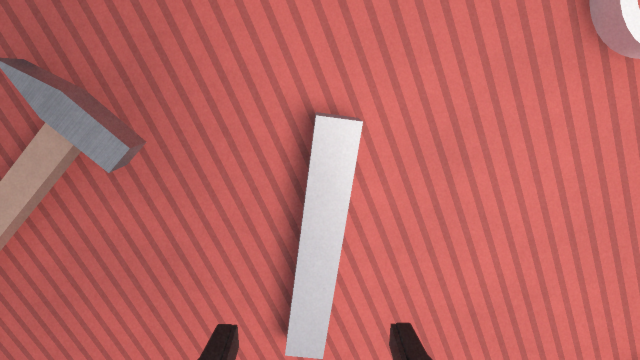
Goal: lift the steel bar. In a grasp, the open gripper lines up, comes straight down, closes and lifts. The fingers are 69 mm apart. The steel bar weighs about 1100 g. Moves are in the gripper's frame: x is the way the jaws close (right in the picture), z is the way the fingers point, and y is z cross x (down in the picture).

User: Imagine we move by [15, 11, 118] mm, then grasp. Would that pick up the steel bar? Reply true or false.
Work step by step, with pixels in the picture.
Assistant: Open fingertips: [289, 239] and [375, 238]
Their height above the table: 4 mm
Way in: clear.
The fingers overlap it by 19 mm from their tips.
Width at the pads: 32 mm
Once gripped, the pads press on it about 5° from head-on.
Weight: about 1100 g
Center of mass: [319, 243], 1 mm horizontally from the middle of where it's gripped
The pads can hold that.
Answer: true

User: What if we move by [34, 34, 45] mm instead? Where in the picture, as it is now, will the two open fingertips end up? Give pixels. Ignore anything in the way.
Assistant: [313, 327] and [426, 326]

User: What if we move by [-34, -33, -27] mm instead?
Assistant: [117, 314] and [315, 313]

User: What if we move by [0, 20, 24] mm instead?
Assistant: [250, 333] and [377, 332]

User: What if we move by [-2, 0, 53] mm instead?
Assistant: [254, 271] and [367, 271]
